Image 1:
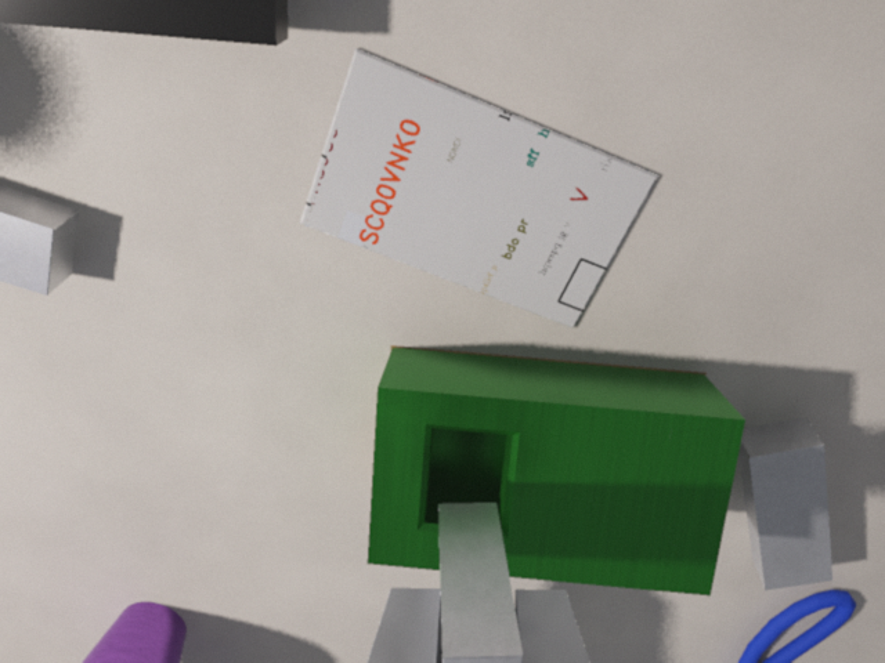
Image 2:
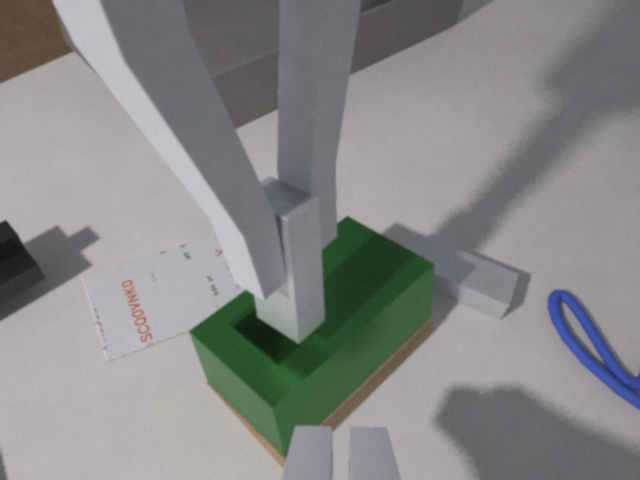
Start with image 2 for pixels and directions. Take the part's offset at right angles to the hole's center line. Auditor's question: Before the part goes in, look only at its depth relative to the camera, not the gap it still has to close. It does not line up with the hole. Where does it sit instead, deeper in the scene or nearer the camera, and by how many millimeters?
Nearer the camera, 6.8 mm
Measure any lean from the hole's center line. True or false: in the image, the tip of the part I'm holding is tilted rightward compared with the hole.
False
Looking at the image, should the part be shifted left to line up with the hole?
Yes
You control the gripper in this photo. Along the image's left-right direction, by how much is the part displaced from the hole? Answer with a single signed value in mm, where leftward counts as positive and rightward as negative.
-5.5 mm
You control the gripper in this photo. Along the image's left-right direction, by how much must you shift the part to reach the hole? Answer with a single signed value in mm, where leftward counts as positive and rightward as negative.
+5.5 mm
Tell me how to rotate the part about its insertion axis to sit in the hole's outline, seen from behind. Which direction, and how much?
Clockwise, 5 degrees
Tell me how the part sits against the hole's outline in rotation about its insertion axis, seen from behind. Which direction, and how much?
Counterclockwise, 5 degrees
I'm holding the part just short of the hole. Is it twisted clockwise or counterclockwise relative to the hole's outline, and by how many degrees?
Counterclockwise, 5 degrees.
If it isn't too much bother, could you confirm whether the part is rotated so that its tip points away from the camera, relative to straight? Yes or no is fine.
No
